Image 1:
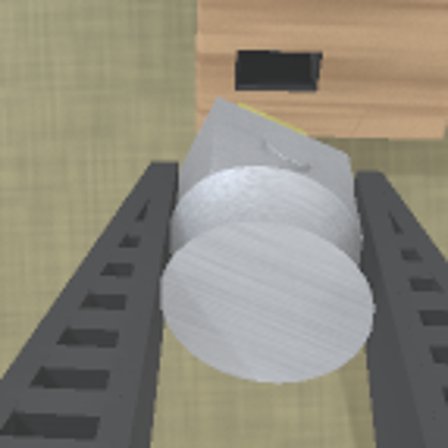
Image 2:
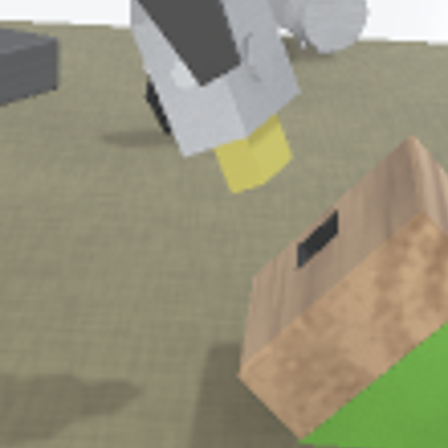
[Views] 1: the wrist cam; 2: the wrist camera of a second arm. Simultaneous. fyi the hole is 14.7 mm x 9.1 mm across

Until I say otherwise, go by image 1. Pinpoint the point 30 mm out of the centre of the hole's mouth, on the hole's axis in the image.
(283, 194)
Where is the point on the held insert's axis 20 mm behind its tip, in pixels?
(264, 189)
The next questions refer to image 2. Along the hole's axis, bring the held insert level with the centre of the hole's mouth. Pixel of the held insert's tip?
(316, 236)
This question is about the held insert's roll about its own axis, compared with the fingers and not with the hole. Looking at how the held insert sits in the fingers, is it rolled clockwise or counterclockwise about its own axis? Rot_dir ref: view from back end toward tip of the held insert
Clockwise
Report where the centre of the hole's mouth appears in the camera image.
(317, 240)
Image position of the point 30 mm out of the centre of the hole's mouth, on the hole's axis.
(212, 125)
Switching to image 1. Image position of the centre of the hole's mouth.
(277, 71)
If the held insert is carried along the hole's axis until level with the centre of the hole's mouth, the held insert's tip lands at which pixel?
(261, 71)
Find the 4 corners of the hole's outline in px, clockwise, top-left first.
(240, 52), (318, 55), (313, 89), (238, 87)
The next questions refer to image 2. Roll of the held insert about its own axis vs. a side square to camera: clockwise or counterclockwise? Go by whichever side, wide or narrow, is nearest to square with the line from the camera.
Clockwise
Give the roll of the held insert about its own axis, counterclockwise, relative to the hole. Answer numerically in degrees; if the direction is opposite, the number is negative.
-23
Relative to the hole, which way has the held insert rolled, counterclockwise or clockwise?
Clockwise
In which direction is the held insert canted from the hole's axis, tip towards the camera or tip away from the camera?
Away
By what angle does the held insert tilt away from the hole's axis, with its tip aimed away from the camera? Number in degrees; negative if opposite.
3
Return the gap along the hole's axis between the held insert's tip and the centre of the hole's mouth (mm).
16.0
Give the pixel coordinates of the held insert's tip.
(262, 176)
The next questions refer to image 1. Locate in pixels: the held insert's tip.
(262, 133)
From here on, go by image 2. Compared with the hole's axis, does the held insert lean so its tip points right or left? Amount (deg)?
21 degrees left
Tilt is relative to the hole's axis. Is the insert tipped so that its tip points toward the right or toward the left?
Its tip points toward the left.
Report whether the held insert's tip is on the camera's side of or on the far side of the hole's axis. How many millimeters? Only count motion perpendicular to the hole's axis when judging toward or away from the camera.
3.1 mm to the far side
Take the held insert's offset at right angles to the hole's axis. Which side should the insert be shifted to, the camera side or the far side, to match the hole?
The camera side, 3.1 mm.
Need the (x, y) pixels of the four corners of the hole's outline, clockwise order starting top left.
(300, 244), (335, 213), (334, 236), (298, 268)
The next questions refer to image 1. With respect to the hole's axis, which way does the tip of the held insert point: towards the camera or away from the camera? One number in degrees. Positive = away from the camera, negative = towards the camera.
21
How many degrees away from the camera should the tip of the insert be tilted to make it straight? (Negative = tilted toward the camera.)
-21°
